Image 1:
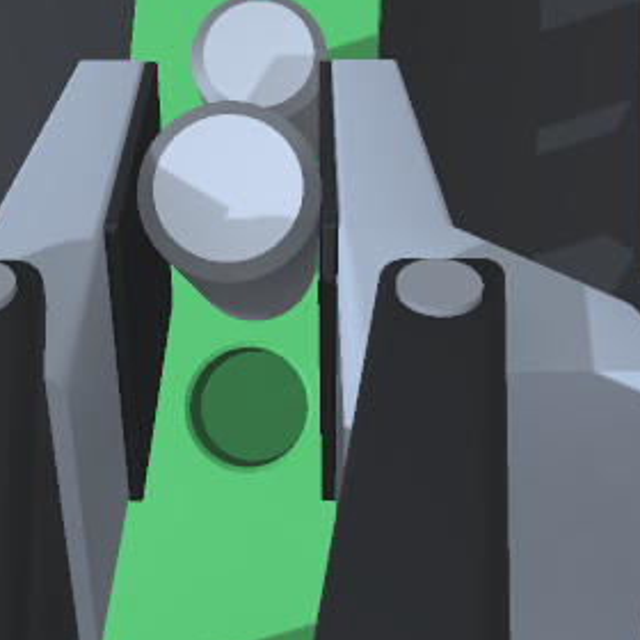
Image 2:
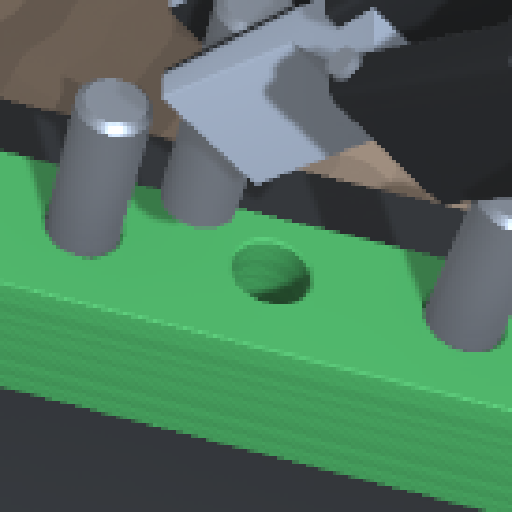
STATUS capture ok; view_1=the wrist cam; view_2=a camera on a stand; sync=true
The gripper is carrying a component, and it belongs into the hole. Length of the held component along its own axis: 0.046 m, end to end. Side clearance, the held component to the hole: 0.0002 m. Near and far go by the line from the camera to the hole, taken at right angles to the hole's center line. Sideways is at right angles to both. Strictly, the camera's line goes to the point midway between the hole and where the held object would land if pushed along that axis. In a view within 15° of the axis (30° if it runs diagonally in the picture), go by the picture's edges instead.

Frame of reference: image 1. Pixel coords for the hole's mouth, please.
(248, 406)
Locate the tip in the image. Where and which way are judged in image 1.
(255, 260)
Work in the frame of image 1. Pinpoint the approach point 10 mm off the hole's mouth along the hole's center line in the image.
(244, 407)
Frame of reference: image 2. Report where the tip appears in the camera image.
(197, 203)
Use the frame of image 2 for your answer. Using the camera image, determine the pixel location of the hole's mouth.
(271, 270)
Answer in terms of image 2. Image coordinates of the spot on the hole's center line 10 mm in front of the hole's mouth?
(285, 232)
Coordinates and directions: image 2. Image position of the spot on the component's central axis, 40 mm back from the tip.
(250, 32)
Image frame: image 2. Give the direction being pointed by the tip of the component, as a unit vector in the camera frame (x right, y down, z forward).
[-0.07, 0.74, 0.67]
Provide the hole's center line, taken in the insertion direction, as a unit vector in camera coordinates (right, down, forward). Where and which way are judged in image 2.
[-0.07, 0.74, 0.67]
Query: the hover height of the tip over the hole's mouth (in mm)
11.5 mm
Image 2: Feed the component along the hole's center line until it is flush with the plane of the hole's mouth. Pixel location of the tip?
(183, 248)
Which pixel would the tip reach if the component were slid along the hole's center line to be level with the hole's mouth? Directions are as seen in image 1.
(259, 271)
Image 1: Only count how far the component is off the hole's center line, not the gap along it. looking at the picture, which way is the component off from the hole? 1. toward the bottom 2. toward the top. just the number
2
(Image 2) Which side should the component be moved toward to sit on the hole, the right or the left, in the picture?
right
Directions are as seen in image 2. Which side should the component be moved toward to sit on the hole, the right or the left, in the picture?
right
